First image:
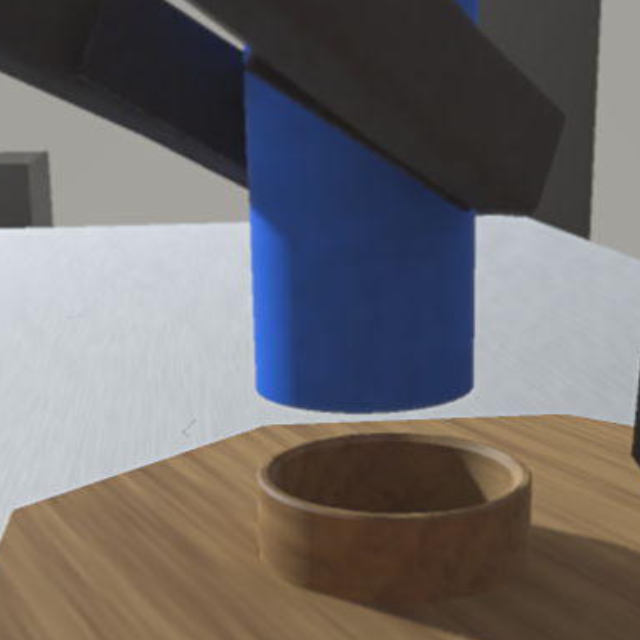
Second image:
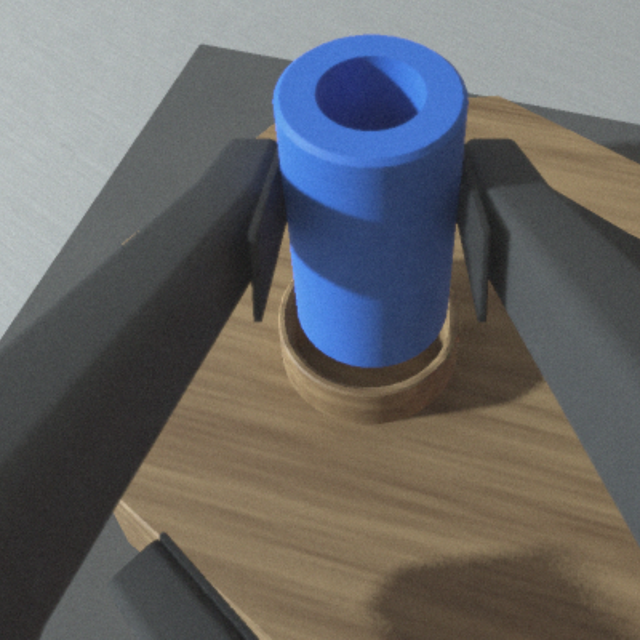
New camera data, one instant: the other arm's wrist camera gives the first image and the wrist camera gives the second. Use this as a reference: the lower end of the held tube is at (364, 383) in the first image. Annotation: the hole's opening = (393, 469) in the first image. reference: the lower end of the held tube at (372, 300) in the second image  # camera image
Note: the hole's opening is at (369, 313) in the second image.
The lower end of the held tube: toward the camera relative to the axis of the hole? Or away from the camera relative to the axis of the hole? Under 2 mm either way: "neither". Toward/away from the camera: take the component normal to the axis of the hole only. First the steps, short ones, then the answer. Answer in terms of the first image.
The first image: tip at (364, 383), hole at (393, 469)
The second image: tip at (372, 300), hole at (369, 313)
Let g be the gap along the axis, d the offset away from the first image's camera, and s the offset to the right in the first image
s ≈ -3.7 mm
In the first image it looks 10.3 mm out along the axis: 0.95 g + 0.32 d = 10.3
In the second image it looks 0.5 mm across the axis (right is positive): -0.68 d + 0.73 s = 0.5
Solving: g = 12.4 mm, d = -4.7 mm
So: toward
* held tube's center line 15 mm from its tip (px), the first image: (362, 261)
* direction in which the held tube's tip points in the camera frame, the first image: [0.03, 0.97, 0.25]
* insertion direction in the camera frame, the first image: [0.02, 0.97, 0.25]
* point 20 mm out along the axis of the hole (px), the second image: (369, 247)
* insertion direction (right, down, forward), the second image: [0.00, 0.70, 0.72]
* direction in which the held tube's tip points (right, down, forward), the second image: [0.00, 0.69, 0.73]
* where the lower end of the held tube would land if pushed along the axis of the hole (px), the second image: (372, 339)
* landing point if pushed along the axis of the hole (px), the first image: (364, 481)
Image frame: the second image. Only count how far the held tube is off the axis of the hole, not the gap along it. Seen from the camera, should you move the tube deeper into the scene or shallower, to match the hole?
Deeper
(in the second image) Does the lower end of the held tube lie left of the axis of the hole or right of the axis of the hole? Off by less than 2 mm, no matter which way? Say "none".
none
